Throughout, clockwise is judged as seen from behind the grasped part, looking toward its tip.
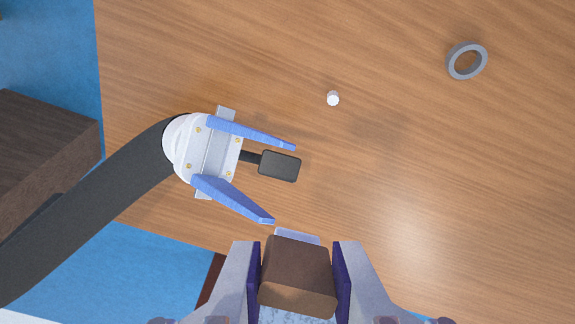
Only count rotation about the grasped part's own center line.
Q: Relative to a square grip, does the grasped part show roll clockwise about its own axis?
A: yes

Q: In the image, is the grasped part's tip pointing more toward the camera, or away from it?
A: away
